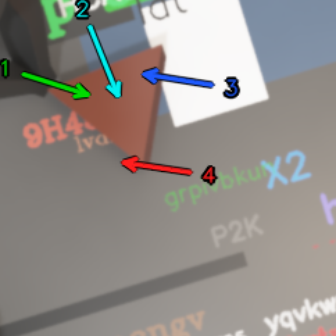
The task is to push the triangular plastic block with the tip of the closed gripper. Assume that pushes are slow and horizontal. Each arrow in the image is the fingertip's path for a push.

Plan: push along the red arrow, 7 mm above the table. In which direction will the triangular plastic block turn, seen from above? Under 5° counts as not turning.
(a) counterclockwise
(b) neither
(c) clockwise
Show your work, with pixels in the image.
The push goes from (189, 172) to (124, 162).
In the image, it goes mostly left.
The center of mass is at (121, 104).
The push's line passes below the center of mass.
Pushing left, below the center of mass, turns it clockwise.
Answer: c
